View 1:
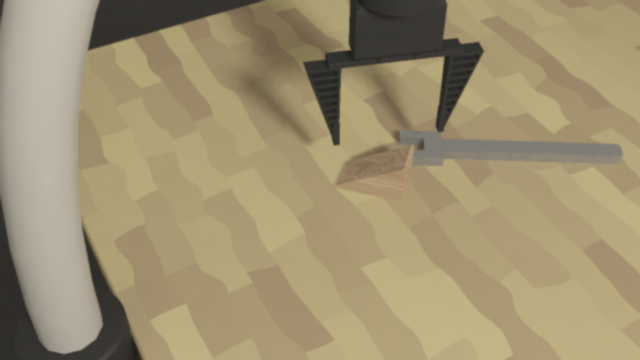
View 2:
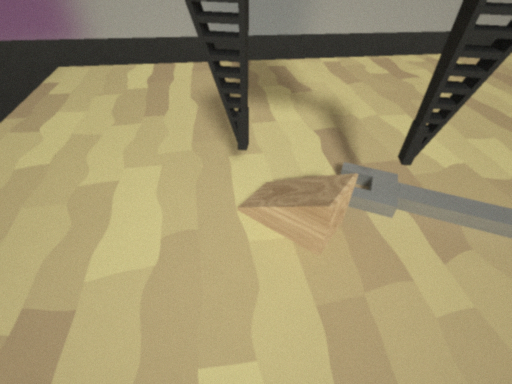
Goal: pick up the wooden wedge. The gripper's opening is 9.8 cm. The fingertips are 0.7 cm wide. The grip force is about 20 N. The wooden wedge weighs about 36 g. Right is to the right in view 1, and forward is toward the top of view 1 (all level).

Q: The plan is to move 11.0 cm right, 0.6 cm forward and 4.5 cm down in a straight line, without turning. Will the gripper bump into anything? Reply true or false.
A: true
